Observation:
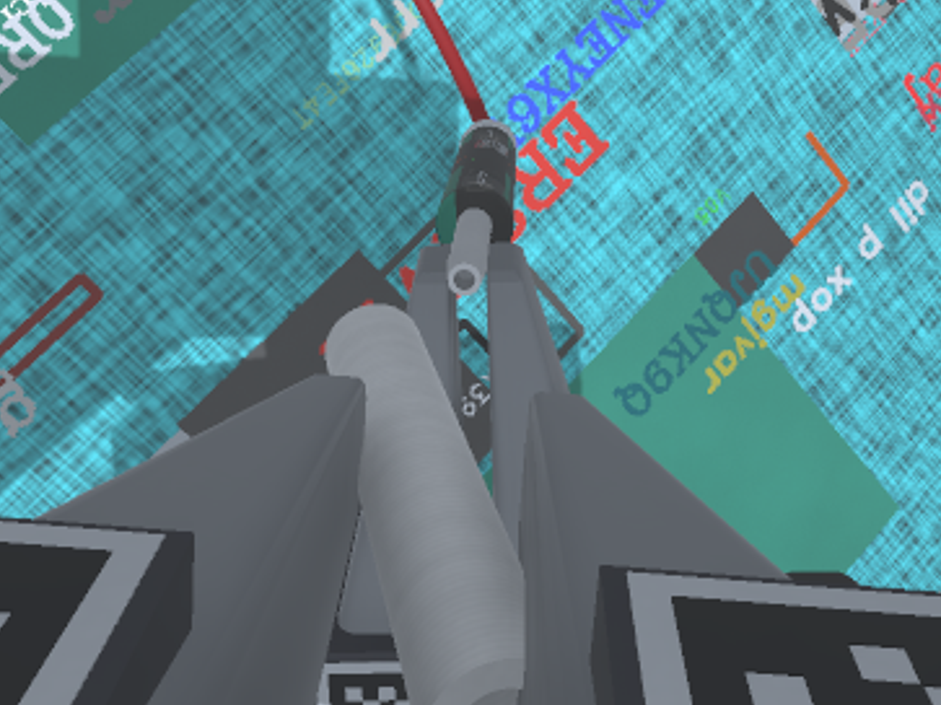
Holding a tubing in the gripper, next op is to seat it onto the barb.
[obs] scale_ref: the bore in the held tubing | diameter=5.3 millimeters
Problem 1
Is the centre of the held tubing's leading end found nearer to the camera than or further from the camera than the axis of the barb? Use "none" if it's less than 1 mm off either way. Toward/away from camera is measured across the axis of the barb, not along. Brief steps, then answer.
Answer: Leading end at (373, 347), barb at (464, 279)
Gap along the axis ≈ 21.9 mm
Pushed straight on, it lands at (396, 288)
Its miss has a component of 26.9 px further from the camera
Scale that way ≈ 8.55 px/mm
Offset = 26.9 / 8.55 = 3.1 mm
So: further
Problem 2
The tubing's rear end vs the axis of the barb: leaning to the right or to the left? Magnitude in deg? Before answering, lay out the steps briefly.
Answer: Leading end at (373, 347)
30 mm back along its center line: (431, 522)
If it were straight, that would be at (321, 478)
The difference has a component of 118.6 px to the right
At about 13.97 px/mm, that's 118.6 / 13.97 = 8.5 mm
Its rear end leans asin(8.5 / 30) = 16° that way, so its leading end points to the left
So: 16° right
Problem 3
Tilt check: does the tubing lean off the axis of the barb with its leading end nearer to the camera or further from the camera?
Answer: nearer
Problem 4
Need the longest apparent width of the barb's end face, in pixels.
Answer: 33
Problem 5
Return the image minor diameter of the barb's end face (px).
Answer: 32
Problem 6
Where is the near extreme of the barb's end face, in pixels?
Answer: (469, 264)
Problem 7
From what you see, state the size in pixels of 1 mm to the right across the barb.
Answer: 8.8
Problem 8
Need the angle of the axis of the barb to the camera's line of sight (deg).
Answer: 15
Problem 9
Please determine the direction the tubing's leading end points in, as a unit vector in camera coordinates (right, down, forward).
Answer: [-0.25, -0.26, 0.93]
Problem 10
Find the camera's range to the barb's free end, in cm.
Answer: 13.7 cm
